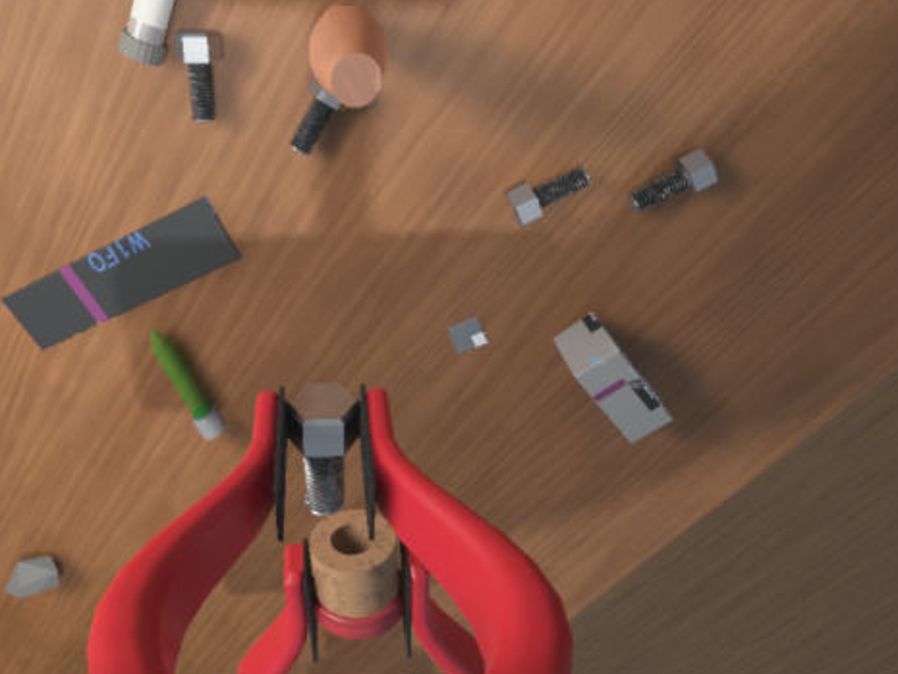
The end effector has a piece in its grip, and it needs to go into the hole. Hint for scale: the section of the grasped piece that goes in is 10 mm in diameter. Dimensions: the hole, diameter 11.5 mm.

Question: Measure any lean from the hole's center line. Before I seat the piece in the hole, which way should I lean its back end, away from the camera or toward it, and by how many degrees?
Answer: Away from the camera, by 4.6 degrees.

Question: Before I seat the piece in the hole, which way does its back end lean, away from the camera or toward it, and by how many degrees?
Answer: Toward the camera, by 4.6 degrees.

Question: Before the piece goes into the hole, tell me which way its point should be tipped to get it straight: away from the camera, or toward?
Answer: Toward

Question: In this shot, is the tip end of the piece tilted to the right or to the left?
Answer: It's tilted to the left.

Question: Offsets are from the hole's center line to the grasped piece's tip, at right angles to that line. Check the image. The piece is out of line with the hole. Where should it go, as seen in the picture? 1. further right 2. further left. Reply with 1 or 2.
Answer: 1
